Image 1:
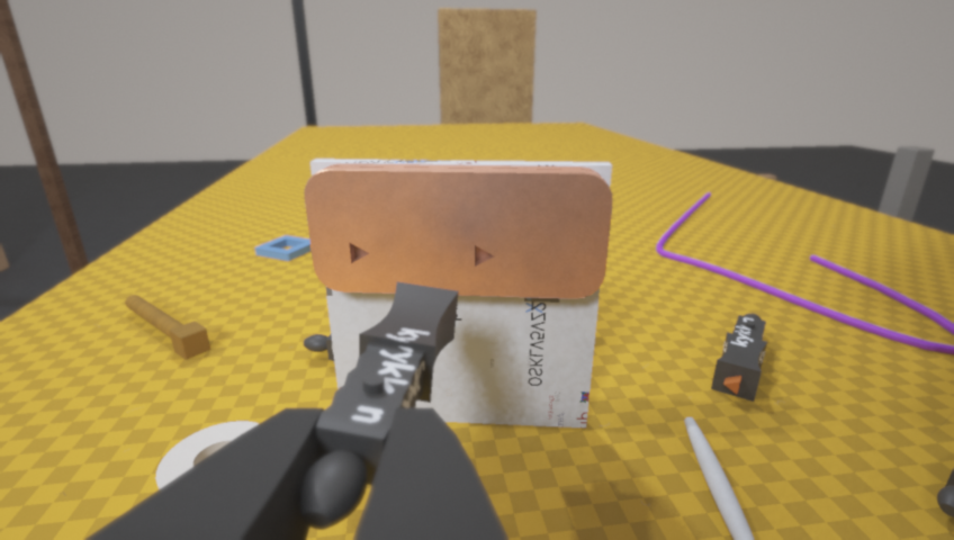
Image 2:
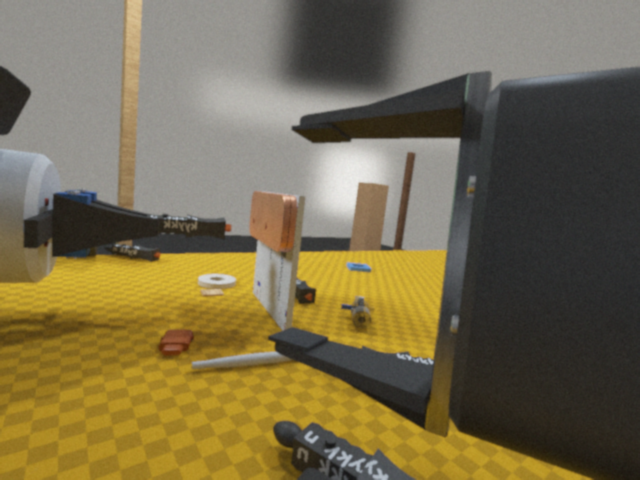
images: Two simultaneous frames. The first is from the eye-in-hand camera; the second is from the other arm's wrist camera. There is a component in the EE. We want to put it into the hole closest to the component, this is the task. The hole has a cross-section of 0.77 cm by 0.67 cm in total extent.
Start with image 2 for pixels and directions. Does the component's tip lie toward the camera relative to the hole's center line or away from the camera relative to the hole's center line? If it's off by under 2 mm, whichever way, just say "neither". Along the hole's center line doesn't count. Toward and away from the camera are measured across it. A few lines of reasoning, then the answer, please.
Image 2: tip at (231, 228), hole at (265, 226)
Image 1: tip at (430, 302), hole at (481, 256)
Let g be the gap along the axis, d the offset away from image 2's camera, and s the offset downward in image 2
s ≈ 3.6 mm
In image 2 it looks 28.5 mm out along the axis: 0.96 g + 0.28 d = 28.5
In image 1 it looks -12.3 mm across the axis (right is positive): -0.96 d + 0.27 s = -12.3
Solving: g = 25.7 mm, d = 13.8 mm
Answer: Away
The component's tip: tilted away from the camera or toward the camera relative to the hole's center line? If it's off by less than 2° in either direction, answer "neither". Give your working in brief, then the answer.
If it were straight, the component would be seen about 79° from end-on
It's seen about 84° from end-on
Its back end leans 84 - 79 = 5° away from the camera, so its tip points toward the camera
Answer: Toward
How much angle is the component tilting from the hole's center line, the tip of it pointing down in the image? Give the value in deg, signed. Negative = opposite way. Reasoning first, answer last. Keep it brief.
Tip at (231, 228)
50 mm back along its center line: (165, 224)
If it were straight, that would be at (164, 224)
The difference has a component of 0.3 px up in the image
At about 1.29 px/mm, that's 0.3 / 1.29 = 0.2 mm
Its back end leans asin(0.2 / 50) = 0° that way
Answer: 0
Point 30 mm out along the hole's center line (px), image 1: (474, 294)
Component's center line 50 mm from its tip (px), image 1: (373, 412)
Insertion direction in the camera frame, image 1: [0.07, -0.37, 0.93]
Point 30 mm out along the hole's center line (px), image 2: (229, 224)
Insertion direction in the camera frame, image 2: [0.90, 0.05, 0.44]
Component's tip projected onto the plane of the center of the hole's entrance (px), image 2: (261, 230)
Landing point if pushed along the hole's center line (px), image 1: (441, 269)
